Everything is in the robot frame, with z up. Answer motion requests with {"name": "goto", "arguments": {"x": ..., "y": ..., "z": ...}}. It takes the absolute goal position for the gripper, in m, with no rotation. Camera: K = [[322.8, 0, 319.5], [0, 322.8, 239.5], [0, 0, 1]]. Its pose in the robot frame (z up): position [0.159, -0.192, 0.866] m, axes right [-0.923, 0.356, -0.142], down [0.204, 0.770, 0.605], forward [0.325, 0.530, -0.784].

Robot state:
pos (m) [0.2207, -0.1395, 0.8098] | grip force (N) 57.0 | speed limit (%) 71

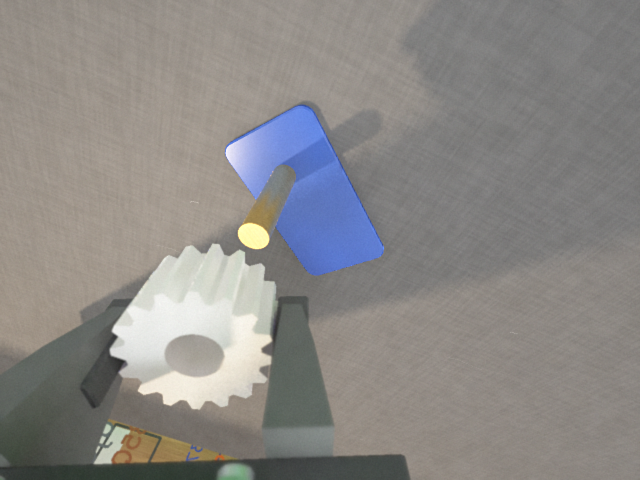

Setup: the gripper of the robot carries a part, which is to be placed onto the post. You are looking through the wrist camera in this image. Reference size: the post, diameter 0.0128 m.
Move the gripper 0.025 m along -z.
{"name": "goto", "arguments": {"x": 0.2207, "y": -0.1395, "z": 0.7848}}

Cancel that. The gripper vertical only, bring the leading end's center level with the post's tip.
{"name": "goto", "arguments": {"x": 0.2207, "y": -0.1395, "z": 0.7708}}
